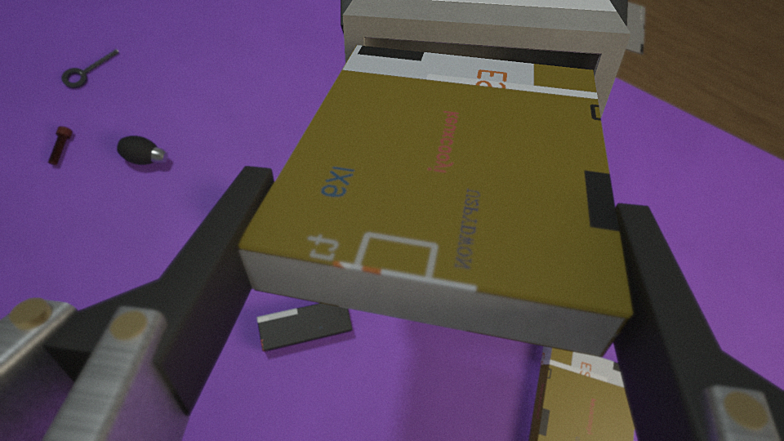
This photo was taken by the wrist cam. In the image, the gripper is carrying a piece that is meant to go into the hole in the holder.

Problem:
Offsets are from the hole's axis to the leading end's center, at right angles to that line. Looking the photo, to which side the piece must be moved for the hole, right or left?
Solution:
Right
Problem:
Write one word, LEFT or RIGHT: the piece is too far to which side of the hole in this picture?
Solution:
LEFT
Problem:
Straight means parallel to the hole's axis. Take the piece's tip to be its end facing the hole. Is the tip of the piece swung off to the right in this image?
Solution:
Yes.
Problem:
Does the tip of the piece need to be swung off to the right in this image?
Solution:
No.
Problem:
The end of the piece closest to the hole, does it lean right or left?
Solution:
It leans right.
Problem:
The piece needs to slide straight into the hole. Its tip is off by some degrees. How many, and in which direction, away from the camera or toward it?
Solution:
4 degrees, toward the camera.
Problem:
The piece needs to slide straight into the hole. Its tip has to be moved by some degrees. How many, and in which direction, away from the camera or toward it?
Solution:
4 degrees, away from the camera.
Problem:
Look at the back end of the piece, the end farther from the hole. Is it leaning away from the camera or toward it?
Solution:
Away
